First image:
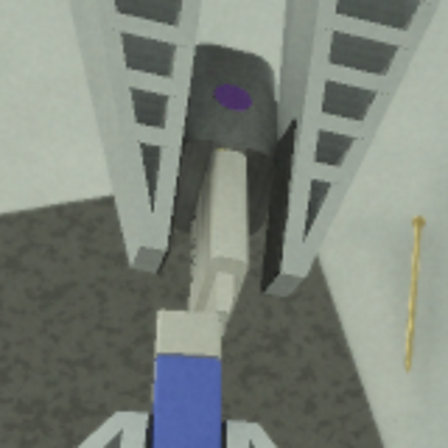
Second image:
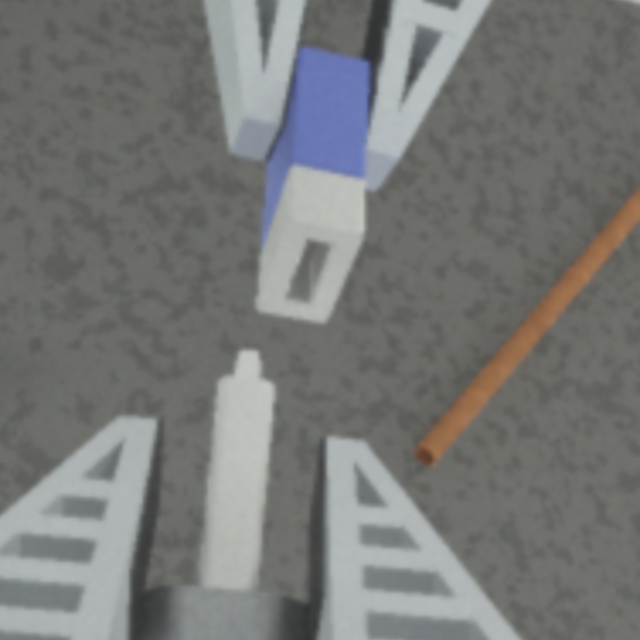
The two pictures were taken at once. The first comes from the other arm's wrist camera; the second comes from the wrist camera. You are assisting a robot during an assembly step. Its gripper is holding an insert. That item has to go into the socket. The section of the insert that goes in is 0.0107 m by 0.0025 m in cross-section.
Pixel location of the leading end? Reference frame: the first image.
[217, 329]
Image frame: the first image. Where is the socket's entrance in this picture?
[185, 353]
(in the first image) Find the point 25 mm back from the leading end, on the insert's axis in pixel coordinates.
[218, 210]
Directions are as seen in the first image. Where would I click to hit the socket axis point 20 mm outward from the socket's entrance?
[187, 247]
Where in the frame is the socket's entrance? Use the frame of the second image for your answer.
[307, 274]
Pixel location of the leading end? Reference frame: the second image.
[247, 370]
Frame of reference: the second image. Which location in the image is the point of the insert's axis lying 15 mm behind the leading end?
[236, 496]
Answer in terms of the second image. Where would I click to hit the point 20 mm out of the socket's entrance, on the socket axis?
[298, 437]
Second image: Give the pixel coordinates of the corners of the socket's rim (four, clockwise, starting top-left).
[307, 240], [332, 245], [308, 305], [284, 301]
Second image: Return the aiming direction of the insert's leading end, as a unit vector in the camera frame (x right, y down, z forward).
[0.05, -0.91, 0.40]
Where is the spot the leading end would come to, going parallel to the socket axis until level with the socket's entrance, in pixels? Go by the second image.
[253, 296]
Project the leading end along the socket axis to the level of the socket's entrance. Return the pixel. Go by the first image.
[217, 381]
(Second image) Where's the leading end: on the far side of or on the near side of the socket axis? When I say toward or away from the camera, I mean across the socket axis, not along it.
Far side
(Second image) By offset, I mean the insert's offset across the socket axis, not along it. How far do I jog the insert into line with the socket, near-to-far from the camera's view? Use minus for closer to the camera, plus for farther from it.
-4.6 mm
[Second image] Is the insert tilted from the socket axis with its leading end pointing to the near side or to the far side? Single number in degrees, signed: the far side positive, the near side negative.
-0.6
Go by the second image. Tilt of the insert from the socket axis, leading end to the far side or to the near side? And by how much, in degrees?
Near side, 0.6°
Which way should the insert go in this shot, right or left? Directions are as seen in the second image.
It should go right.
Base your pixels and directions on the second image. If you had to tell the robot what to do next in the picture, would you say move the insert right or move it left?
I'd say move it right.
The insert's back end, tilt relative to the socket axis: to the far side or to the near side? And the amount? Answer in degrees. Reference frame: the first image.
Far side, 0.7°
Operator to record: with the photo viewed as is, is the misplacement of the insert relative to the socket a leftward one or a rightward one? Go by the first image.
Rightward
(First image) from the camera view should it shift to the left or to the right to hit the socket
to the left
